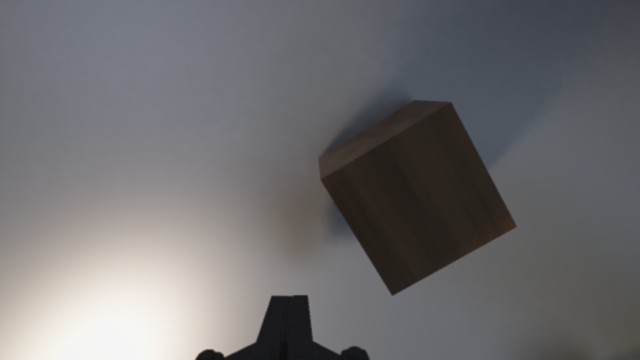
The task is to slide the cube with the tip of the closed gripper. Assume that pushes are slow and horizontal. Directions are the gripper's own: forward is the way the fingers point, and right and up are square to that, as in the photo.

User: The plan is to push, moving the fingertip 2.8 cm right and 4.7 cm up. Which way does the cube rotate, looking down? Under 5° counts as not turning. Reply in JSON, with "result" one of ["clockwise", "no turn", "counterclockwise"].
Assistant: {"result": "clockwise"}

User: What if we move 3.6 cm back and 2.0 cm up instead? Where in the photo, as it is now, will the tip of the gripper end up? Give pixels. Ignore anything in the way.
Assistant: (282, 315)
